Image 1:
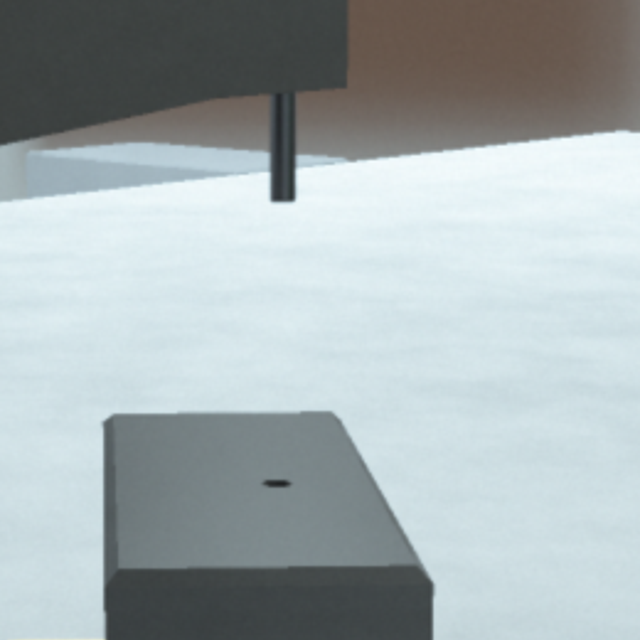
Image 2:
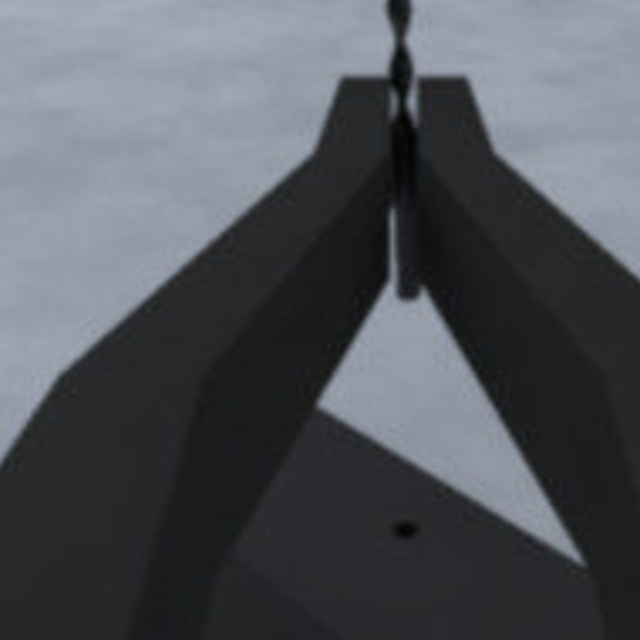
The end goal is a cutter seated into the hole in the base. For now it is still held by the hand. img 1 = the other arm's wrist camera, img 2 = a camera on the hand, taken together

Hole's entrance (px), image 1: [276, 483]
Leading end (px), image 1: [282, 202]
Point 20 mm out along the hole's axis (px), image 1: [277, 332]
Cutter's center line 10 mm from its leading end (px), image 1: [282, 124]
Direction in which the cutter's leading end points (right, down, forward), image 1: [0.01, 1.00, 0.09]
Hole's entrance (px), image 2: [405, 530]
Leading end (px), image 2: [408, 297]
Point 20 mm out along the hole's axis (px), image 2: [405, 407]
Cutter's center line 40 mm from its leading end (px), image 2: [399, 18]
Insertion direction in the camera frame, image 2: [0.00, 0.97, 0.25]
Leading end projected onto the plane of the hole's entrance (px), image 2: [408, 528]
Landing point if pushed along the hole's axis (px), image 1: [280, 483]
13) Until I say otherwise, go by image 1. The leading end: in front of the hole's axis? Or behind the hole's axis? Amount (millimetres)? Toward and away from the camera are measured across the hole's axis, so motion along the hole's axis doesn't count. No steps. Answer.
In front, 0.1 mm
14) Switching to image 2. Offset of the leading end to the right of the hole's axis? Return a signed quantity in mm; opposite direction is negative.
0.5
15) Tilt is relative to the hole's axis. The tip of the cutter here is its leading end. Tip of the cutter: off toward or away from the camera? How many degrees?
Toward, 2°
